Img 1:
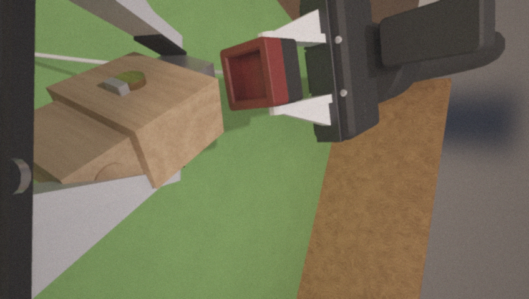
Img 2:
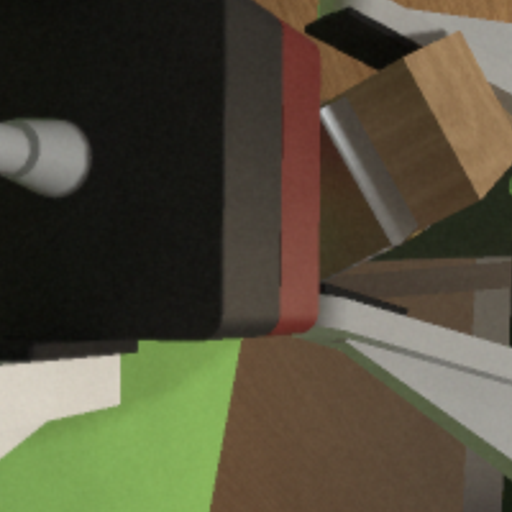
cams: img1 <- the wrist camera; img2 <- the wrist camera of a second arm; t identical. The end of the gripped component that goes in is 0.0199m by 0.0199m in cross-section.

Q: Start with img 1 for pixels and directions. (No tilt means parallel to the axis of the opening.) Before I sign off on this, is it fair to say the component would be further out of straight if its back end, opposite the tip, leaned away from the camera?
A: No
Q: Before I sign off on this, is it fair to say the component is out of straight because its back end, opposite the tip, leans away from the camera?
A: No
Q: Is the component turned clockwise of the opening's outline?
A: Yes.
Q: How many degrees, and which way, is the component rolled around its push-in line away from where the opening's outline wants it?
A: 25.5° clockwise.
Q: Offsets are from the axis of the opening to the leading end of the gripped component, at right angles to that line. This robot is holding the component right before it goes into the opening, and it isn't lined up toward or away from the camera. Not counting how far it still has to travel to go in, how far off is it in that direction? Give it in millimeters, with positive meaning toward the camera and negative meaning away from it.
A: +2 mm
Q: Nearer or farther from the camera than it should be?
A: nearer
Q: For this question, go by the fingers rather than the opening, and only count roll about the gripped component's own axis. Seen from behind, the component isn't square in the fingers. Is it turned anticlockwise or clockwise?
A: clockwise
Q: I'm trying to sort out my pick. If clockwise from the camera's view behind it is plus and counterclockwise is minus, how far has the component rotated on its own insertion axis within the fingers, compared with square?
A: 24.0°
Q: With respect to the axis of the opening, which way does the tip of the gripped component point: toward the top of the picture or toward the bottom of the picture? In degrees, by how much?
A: Up, 19.6 deg
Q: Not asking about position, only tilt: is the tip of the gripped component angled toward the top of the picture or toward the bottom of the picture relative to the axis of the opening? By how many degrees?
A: Up, 19.6 deg
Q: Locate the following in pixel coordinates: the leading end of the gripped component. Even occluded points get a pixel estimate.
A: (197, 80)
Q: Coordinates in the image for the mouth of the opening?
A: (245, 77)
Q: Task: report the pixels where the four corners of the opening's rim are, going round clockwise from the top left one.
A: (226, 58), (258, 49), (265, 97), (233, 101)
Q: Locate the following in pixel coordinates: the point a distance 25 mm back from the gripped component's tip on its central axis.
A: (145, 111)
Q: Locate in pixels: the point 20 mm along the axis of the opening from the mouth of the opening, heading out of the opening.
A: (212, 80)
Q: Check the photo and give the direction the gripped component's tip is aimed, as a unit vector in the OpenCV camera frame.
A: [0.52, -0.56, 0.65]
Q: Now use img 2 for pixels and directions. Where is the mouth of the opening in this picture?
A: (183, 187)
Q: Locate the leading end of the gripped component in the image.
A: (296, 212)
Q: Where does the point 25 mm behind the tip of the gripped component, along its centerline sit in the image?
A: (358, 168)
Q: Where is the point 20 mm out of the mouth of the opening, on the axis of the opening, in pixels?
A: (256, 204)
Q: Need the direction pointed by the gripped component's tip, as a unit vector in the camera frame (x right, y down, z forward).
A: [-0.25, 0.32, -0.91]
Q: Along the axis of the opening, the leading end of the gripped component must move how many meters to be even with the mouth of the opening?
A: 0.029 m
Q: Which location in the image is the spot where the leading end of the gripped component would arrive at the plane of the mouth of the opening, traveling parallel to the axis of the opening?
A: (201, 189)
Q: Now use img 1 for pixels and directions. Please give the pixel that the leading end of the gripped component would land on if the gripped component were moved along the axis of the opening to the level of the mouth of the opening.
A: (248, 75)
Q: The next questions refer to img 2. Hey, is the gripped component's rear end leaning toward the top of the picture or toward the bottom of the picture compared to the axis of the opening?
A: Up
